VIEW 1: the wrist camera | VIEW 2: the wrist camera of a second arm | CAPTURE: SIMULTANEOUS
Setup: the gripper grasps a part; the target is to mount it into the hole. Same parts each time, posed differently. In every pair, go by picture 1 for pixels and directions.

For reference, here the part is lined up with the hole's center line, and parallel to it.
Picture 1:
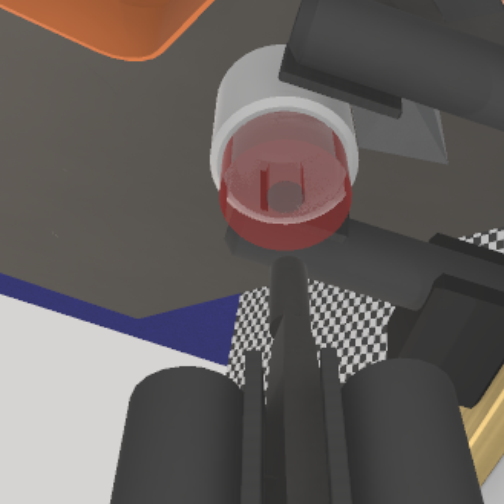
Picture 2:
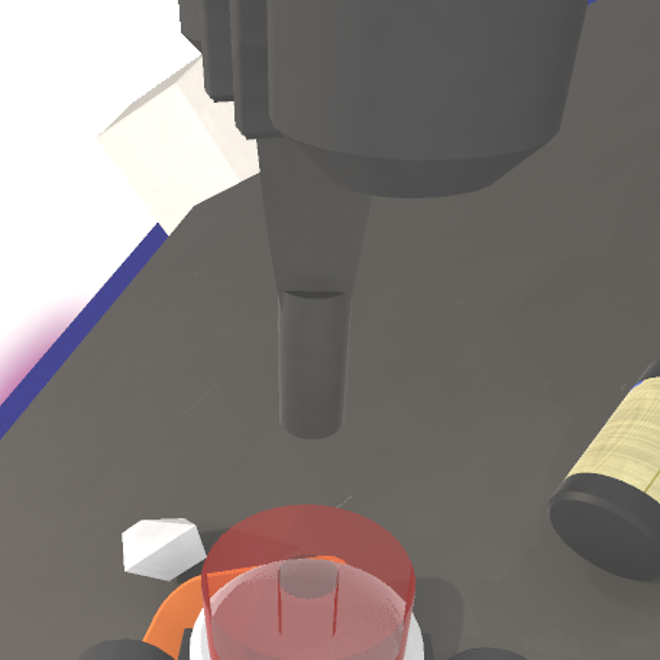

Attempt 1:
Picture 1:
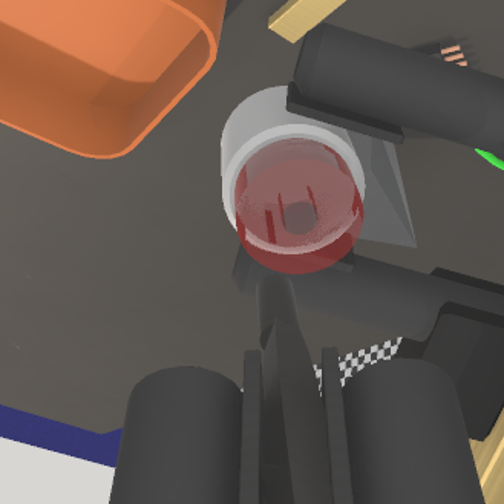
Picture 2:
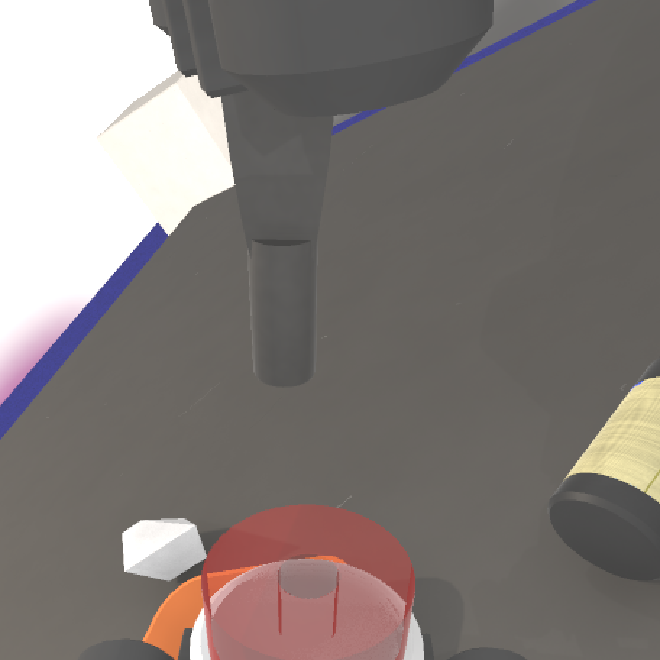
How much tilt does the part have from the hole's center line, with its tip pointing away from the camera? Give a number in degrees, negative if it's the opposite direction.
0
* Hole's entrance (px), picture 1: (300, 218)

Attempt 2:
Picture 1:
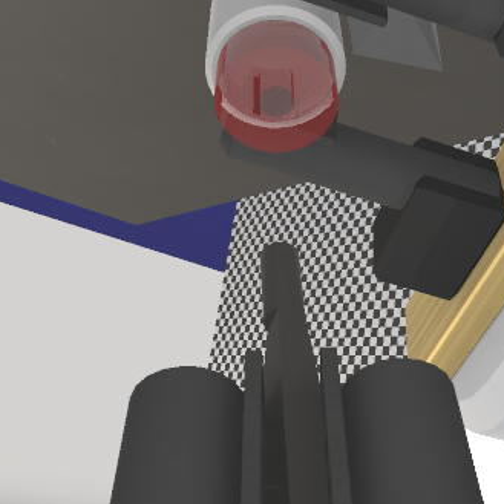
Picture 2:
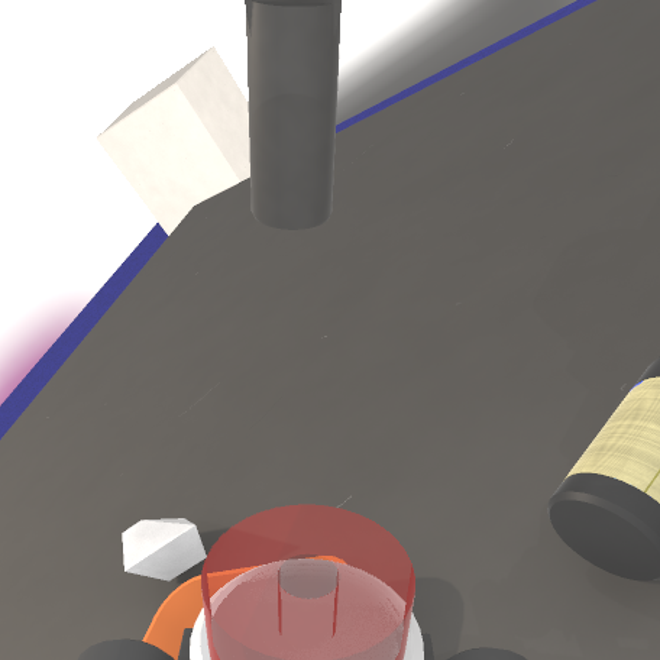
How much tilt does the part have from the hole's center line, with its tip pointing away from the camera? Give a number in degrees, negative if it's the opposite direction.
0
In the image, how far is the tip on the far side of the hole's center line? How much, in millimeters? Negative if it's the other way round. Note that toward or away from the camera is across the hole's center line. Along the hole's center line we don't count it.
1.3
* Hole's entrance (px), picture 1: (276, 102)

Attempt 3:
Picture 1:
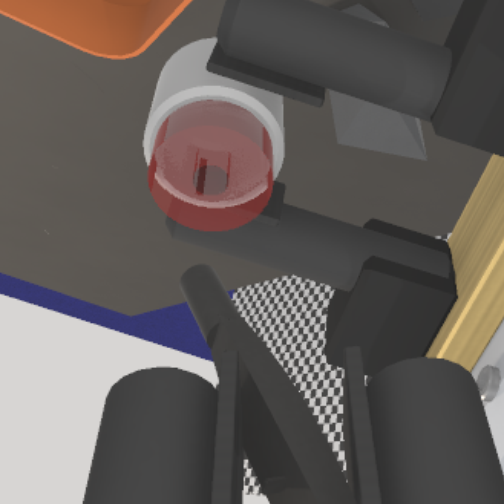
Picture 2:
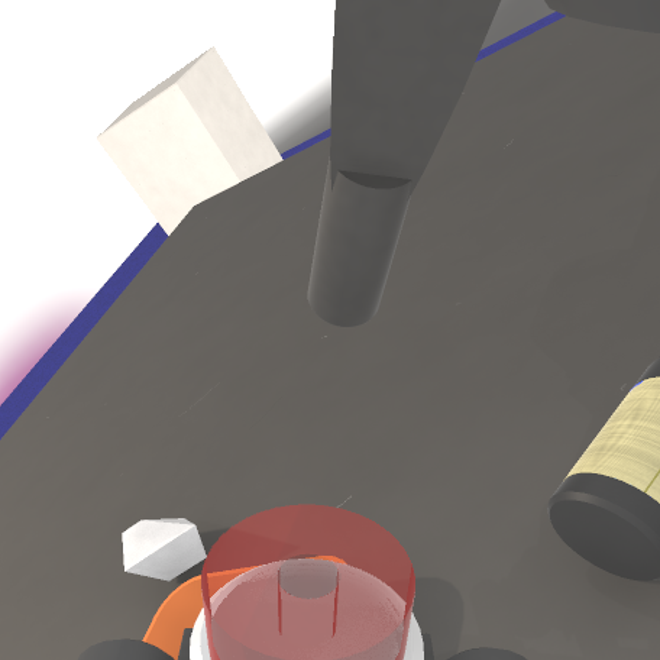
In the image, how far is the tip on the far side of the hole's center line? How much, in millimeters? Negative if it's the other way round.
-1.6
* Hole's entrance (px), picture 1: (210, 181)

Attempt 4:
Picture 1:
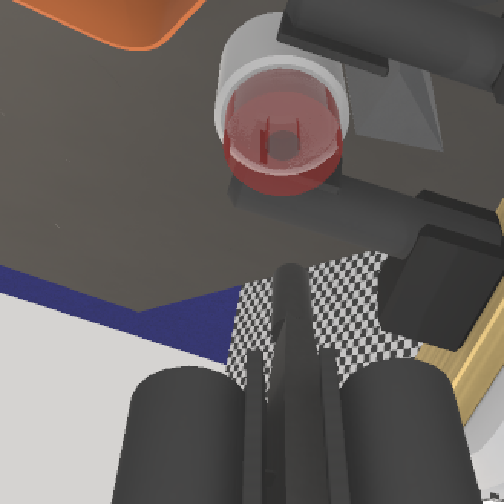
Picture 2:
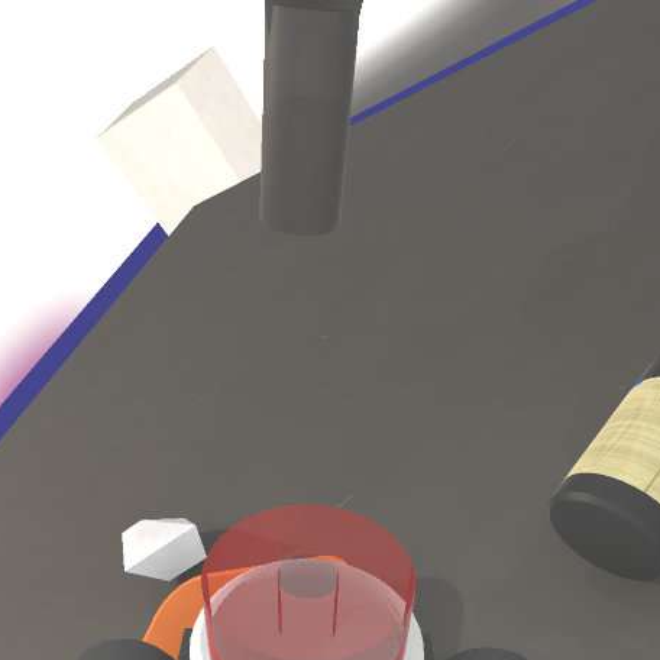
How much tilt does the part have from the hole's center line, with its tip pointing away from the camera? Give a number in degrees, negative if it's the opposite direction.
3
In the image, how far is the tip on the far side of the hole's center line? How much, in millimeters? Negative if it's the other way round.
1.0
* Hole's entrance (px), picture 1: (283, 146)
